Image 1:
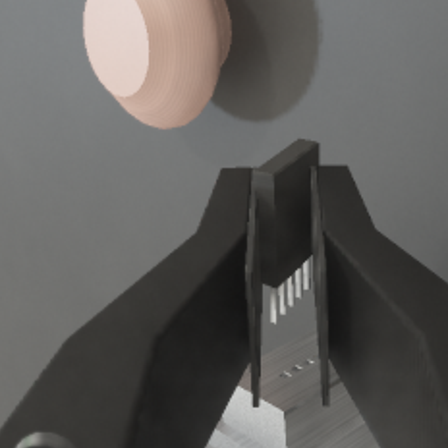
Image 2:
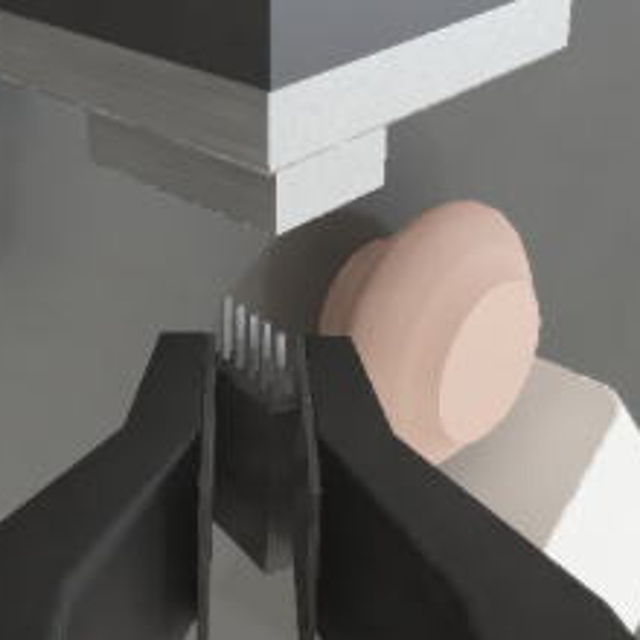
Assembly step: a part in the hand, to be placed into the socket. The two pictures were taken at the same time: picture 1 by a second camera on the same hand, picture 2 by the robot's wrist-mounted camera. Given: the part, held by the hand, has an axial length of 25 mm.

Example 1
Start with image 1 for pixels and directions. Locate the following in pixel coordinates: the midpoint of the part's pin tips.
[291, 304]
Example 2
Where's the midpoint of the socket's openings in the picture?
[307, 362]
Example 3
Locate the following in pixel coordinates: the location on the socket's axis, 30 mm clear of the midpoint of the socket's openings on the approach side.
[295, 183]
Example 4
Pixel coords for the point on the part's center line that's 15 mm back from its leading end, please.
[288, 215]
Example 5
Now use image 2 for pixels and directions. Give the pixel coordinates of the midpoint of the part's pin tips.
[252, 313]
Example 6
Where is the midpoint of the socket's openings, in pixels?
[232, 175]
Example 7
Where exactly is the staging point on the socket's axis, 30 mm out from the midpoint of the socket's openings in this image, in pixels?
[236, 435]
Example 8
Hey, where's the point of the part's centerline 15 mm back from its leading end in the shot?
[248, 452]
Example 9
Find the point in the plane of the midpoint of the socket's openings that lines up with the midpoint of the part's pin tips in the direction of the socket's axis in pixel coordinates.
[250, 196]
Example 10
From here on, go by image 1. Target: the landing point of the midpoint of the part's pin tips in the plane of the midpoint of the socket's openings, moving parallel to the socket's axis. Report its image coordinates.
[297, 379]
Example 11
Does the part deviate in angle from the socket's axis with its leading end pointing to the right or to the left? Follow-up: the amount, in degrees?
2° left
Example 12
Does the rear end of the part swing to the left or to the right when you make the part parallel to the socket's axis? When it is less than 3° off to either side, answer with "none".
none
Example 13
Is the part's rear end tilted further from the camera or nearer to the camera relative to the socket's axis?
nearer
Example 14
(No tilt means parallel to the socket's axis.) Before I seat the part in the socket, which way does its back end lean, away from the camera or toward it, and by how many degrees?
Toward the camera, by 7 degrees.
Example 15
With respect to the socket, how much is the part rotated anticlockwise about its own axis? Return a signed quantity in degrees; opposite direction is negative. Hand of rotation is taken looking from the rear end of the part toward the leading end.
16
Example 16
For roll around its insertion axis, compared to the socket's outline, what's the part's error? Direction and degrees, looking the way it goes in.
Counterclockwise 16°
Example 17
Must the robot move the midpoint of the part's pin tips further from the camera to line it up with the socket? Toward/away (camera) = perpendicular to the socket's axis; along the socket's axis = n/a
yes
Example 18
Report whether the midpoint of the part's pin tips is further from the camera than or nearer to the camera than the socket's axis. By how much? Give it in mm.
4.9 mm nearer
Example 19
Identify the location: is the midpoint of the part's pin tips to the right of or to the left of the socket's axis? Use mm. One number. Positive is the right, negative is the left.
-1.8
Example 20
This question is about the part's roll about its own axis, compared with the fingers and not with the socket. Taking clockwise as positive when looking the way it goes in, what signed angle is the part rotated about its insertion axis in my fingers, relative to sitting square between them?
30°
